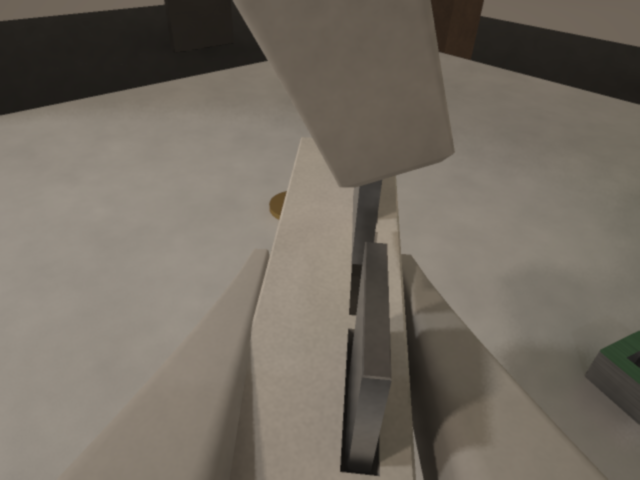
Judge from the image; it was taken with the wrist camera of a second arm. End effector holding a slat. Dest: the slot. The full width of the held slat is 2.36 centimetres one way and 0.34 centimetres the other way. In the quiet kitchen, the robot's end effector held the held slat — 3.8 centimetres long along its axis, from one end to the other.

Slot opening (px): [364, 269]
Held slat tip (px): [360, 228]
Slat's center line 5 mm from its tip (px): [363, 206]
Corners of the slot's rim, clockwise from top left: [353, 230], [377, 232], [378, 317], [348, 315]
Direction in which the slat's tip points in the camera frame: [-0.04, 0.82, 0.58]
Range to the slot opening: 9.7 cm
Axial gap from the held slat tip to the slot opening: 12 mm
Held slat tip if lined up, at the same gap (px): [370, 226]
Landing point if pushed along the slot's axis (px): [356, 271]
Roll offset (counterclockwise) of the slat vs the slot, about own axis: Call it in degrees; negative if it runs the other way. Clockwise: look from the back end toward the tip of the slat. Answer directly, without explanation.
1
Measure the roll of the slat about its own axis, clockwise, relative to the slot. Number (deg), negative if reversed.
-1
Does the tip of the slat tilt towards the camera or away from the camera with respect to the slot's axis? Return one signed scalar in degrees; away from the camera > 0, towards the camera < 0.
-5
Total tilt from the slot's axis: 5°
